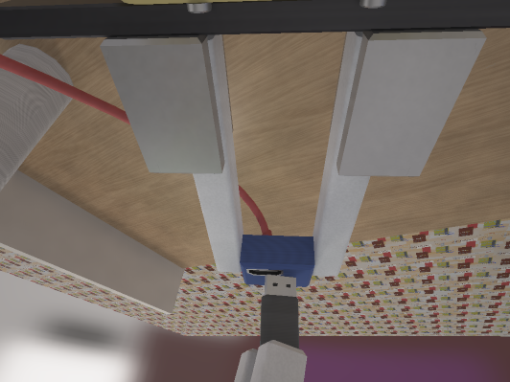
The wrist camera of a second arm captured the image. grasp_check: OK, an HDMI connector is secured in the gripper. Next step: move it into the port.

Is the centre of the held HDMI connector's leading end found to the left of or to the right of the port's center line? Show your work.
Tip at (279, 276), port at (265, 272)
Gap along the axis ≈ 1.5 mm
Pushed straight in, it lands at (279, 273)
Its miss has a component of 14.9 px to the right
Scale that way ≈ 2.2 px/mm
Offset = 14.9 / 2.2 = 6.8 mm
Answer: right

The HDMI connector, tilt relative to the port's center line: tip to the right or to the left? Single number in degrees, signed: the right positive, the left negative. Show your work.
Tip at (279, 276)
20 mm back along its center line: (279, 323)
If it were straight, that would be at (278, 322)
The difference has a component of 1.2 px to the right
At about 2.4 px/mm, that's 1.2 / 2.4 = 0.5 mm
Its tail end leans asin(0.5 / 20) = 1° that way, so its tip points to the left
Answer: -1

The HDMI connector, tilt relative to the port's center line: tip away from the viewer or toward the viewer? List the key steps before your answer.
Tip at (279, 276)
20 mm back along its center line: (279, 323)
If it were straight, that would be at (278, 322)
The difference has a component of 2.1 px away from the viewer
At about 0.59 px/mm, that's 2.1 / 0.59 = 3.6 mm
Its tail end leans asin(3.6 / 20) = 10° that way, so its tip points toward the viewer
Answer: toward

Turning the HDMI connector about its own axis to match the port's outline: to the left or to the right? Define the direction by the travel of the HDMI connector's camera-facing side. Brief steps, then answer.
Across its tip, its midline runs from (265, 275) to (294, 278)
Matched to the port, that would run from (264, 276) to (295, 276)
So it's rolled about 22° to the right
Answer: left
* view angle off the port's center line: 67°
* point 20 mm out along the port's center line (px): (262, 317)
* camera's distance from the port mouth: 12.9 cm
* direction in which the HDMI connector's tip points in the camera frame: [0.03, -0.92, 0.39]
